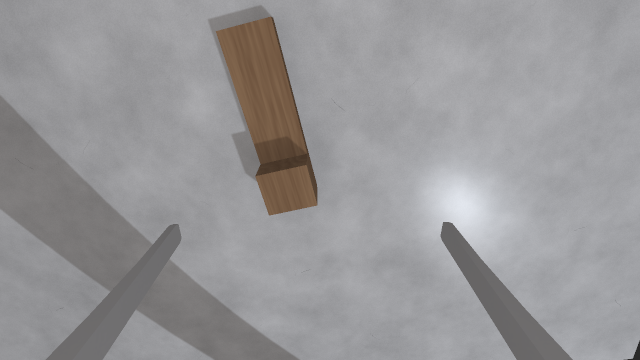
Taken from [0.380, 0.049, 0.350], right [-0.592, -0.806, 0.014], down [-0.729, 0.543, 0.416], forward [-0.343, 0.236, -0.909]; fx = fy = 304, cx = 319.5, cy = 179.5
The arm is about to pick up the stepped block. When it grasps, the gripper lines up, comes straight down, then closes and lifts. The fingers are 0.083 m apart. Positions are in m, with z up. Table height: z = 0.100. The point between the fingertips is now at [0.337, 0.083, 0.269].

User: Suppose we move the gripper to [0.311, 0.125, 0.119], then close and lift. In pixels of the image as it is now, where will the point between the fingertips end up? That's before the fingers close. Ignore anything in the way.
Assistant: [291, 174]

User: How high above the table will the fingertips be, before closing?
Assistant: 0.019 m

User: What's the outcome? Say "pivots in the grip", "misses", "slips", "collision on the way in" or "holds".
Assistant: holds
